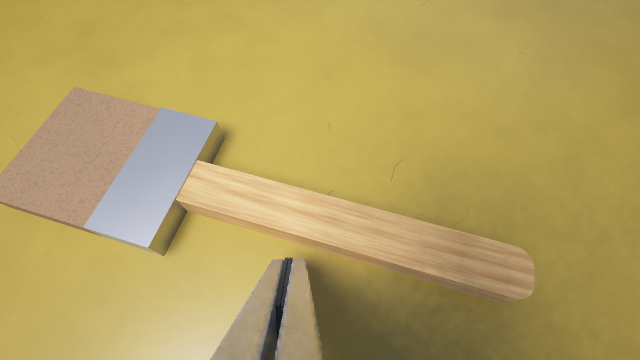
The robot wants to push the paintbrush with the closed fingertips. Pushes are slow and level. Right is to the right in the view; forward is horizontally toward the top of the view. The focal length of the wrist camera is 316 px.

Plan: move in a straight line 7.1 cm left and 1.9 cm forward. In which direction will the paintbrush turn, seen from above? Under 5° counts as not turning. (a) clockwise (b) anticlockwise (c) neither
a

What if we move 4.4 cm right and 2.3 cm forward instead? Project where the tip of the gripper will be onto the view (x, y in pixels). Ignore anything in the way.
(407, 211)
